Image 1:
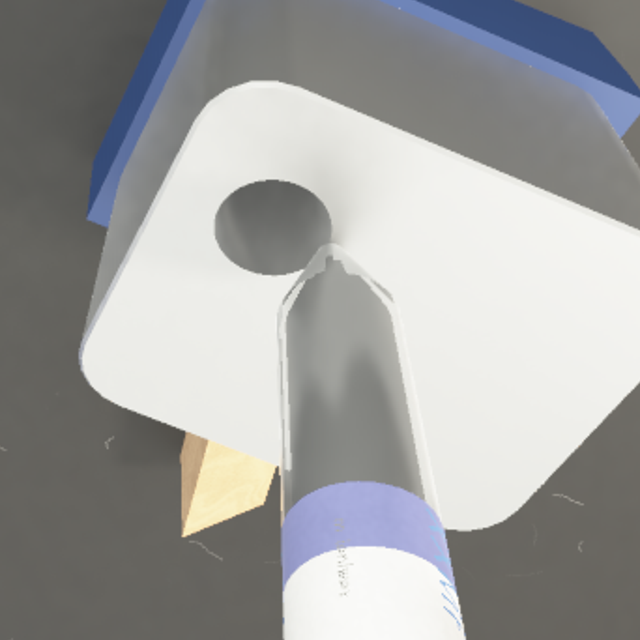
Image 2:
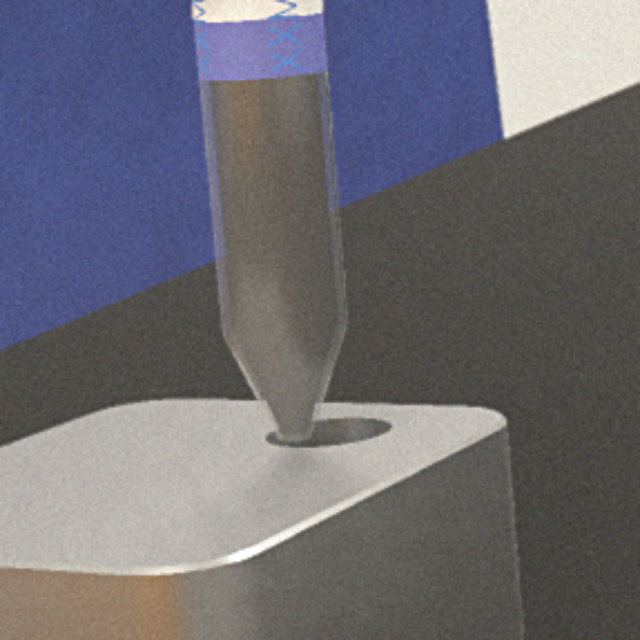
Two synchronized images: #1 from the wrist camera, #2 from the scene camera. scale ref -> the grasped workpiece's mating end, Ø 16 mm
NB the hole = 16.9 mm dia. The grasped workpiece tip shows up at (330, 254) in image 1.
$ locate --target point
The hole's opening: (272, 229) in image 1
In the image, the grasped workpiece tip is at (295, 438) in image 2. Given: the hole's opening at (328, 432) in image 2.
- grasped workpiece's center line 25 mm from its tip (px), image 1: (344, 380)
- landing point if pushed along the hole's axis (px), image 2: (296, 448)
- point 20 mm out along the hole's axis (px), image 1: (273, 322)
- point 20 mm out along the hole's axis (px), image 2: (314, 283)
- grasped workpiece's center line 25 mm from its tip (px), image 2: (278, 246)
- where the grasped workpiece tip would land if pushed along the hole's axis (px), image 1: (330, 249)

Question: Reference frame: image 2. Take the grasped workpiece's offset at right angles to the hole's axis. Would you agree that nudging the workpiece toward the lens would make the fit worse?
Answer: Yes

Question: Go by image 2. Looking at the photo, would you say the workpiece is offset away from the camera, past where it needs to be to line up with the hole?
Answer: No
